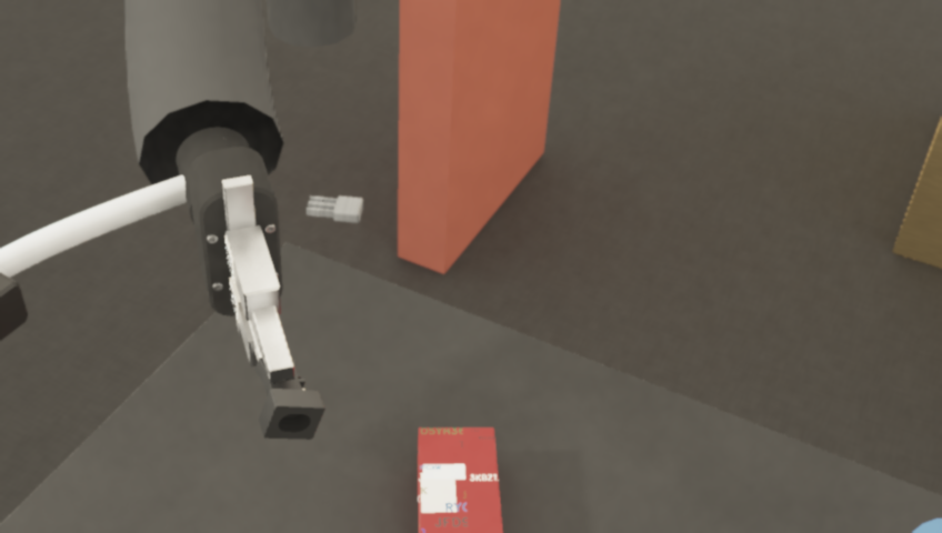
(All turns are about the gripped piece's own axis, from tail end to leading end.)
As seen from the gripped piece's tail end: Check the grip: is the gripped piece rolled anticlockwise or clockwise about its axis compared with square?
Anticlockwise
